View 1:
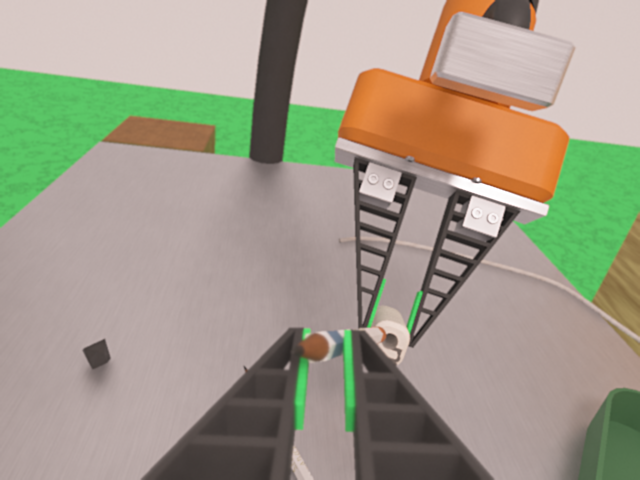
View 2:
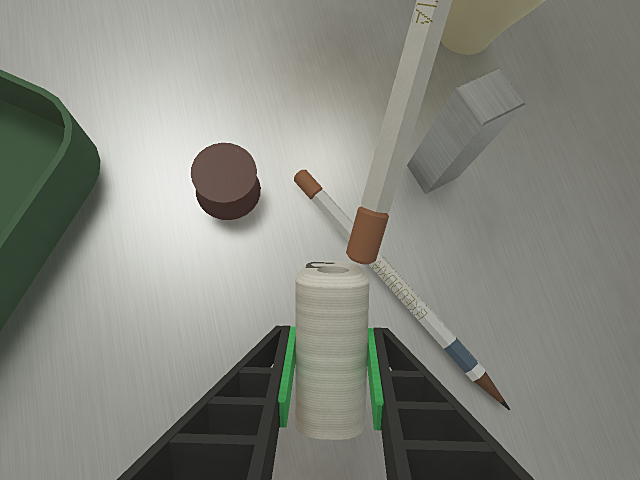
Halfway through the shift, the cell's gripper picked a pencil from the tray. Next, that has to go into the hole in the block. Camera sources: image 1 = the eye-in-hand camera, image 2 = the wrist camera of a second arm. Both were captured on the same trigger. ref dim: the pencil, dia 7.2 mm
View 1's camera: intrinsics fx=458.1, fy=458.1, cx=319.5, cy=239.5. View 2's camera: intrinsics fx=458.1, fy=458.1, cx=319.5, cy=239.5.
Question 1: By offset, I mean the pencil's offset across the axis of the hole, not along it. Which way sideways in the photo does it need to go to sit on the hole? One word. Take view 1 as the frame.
right
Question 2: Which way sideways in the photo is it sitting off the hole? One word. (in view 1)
left
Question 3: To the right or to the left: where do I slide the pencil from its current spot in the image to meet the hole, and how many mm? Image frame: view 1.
To the right, 4.4 mm
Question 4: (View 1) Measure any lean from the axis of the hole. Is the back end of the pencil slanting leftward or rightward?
It slants leftward.
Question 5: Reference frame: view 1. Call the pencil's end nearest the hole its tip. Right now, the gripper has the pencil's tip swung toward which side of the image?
Right
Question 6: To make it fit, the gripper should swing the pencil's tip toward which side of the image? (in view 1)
Left
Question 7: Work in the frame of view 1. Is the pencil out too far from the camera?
No
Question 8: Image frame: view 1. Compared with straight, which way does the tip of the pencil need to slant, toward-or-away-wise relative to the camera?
Toward the camera
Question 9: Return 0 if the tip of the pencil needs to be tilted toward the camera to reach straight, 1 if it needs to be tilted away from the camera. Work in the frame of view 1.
0
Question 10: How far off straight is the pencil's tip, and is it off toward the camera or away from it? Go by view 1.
14.5°, away from the camera
